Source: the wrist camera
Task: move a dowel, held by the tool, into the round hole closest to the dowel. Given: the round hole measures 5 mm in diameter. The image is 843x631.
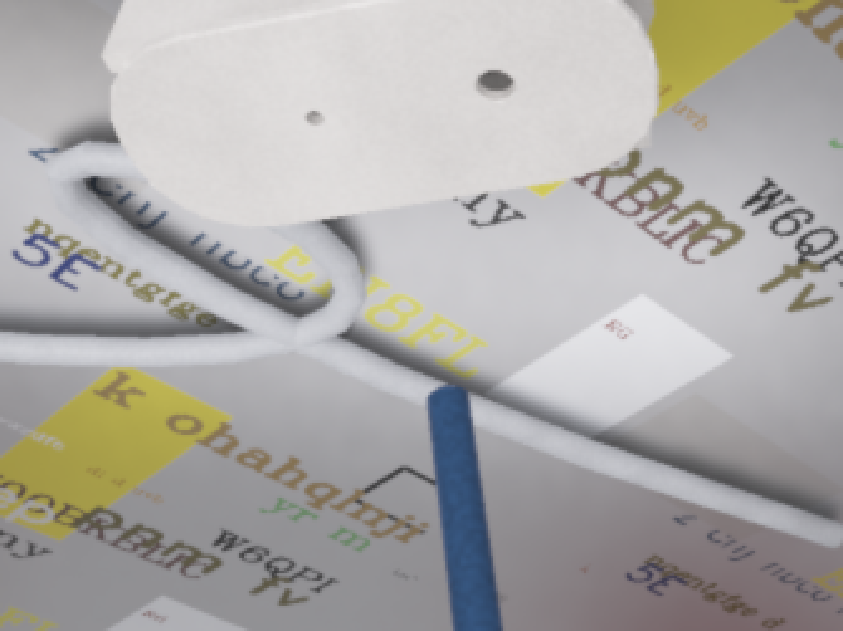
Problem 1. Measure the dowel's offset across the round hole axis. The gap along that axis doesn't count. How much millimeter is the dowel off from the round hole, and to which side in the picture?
3 mm to the left
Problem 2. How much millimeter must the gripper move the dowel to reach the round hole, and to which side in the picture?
3 mm to the right
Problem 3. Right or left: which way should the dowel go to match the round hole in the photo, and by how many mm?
Right, 3 mm
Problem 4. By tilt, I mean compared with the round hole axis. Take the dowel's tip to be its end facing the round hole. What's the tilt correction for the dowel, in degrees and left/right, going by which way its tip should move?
10° right
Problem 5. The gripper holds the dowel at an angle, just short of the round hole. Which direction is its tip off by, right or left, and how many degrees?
Left, 10 degrees
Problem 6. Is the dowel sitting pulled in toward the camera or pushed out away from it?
Pulled in toward the camera, 3 mm.
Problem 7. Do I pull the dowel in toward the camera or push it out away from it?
Push it out away from the camera, 3 mm.
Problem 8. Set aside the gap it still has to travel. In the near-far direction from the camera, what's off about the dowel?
It's too near the camera.
